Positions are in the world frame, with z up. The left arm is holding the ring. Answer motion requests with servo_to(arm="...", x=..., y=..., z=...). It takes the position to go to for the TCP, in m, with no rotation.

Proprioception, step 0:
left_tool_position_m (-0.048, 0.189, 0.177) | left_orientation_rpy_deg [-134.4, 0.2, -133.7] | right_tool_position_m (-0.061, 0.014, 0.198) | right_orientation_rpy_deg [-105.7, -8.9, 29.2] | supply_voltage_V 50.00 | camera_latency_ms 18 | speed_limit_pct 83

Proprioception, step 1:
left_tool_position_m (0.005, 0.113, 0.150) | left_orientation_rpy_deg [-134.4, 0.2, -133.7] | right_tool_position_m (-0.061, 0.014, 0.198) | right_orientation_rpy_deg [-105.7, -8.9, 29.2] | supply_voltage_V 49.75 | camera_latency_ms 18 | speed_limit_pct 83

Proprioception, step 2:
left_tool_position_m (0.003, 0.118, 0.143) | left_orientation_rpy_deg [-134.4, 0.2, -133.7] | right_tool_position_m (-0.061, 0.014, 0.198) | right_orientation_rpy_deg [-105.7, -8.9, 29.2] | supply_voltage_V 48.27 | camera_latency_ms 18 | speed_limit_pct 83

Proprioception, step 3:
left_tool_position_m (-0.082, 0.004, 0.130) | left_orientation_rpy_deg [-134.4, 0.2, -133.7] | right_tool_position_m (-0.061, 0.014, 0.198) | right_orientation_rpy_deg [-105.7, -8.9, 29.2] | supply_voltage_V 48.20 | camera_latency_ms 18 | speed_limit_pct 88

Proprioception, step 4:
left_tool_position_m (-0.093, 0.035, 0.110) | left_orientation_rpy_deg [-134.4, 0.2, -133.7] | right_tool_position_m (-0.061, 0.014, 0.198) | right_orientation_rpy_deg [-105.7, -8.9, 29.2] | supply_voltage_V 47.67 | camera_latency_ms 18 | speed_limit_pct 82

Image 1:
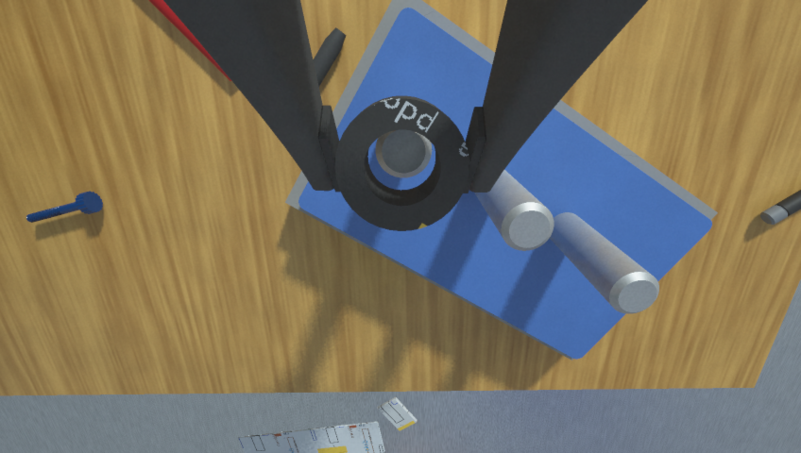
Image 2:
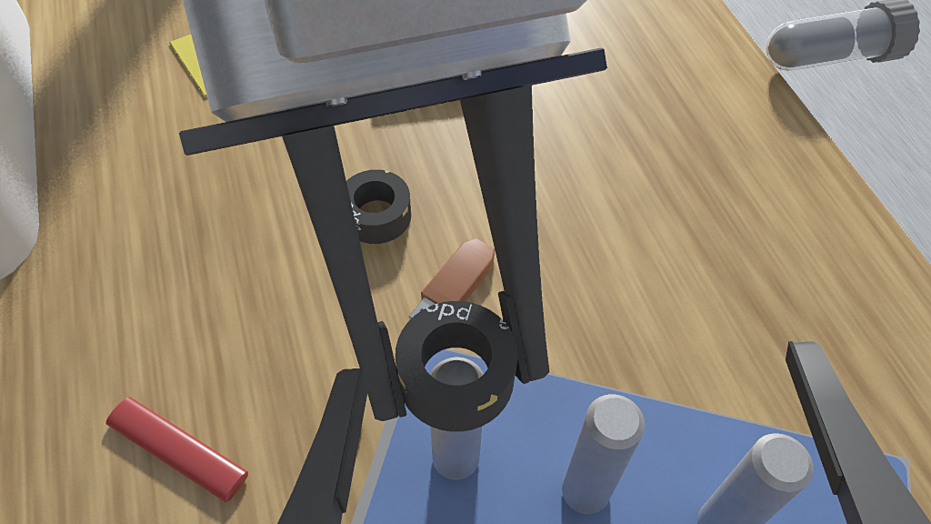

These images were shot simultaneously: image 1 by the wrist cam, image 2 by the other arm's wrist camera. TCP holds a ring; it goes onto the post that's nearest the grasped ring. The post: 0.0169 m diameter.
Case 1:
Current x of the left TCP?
-0.093

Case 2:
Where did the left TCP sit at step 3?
(-0.082, 0.004, 0.130)

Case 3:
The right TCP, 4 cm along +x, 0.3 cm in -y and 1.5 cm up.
servo_to(arm="right", x=-0.021, y=0.011, z=0.213)
